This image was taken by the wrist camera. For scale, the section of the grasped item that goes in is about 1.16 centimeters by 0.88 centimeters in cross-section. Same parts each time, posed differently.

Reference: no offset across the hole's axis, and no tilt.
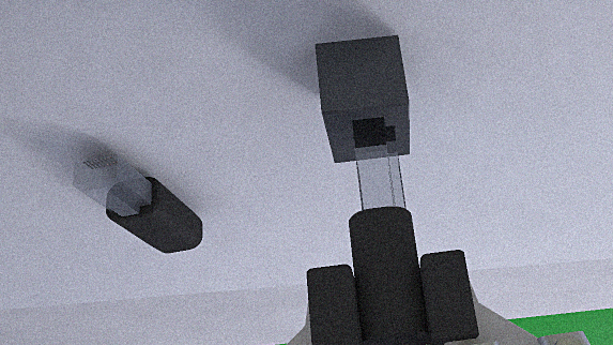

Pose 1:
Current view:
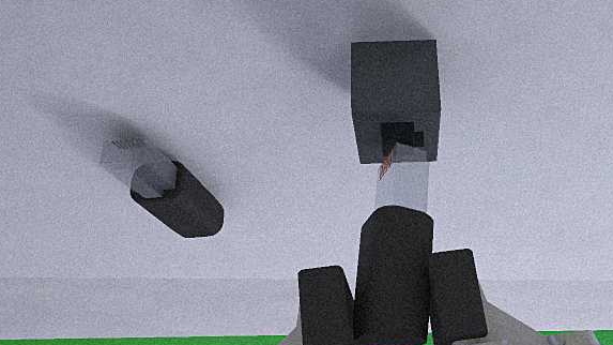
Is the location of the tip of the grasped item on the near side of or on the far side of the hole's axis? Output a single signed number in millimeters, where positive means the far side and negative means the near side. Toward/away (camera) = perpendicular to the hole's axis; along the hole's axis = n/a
1.3

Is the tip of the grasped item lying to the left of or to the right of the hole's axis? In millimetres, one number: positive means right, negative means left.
0.7
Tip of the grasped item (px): [401, 159]

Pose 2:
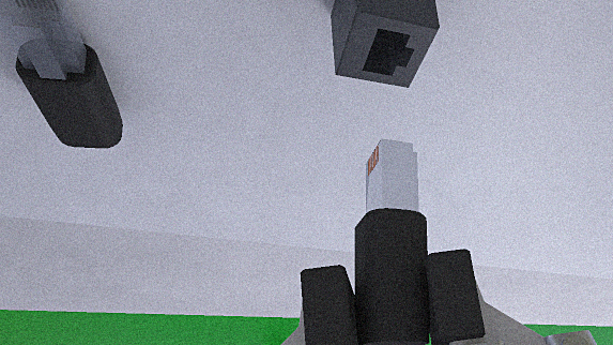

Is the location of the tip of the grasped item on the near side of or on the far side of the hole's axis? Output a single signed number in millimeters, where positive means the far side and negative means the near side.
3.6

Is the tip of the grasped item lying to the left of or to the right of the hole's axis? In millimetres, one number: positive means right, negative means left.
-1.9
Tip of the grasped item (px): [388, 153]

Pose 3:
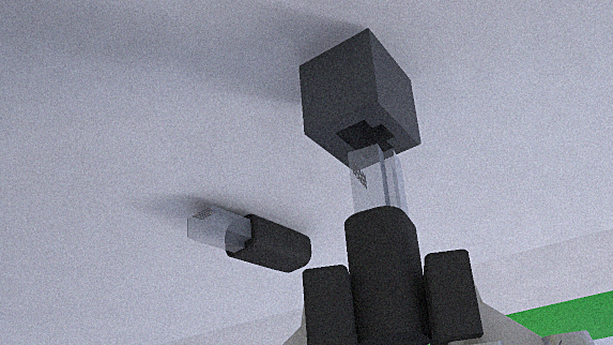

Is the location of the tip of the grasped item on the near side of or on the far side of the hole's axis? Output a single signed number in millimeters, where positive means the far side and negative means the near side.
2.0

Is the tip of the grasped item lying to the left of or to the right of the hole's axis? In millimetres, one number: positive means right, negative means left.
1.0
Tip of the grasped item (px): [372, 161]

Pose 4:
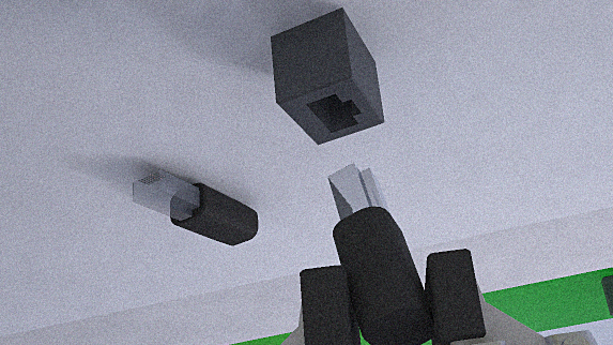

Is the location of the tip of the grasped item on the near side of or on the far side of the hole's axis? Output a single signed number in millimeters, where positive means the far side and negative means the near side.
5.3

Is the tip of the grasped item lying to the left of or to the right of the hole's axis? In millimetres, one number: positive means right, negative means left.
2.3
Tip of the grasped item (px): [352, 185]
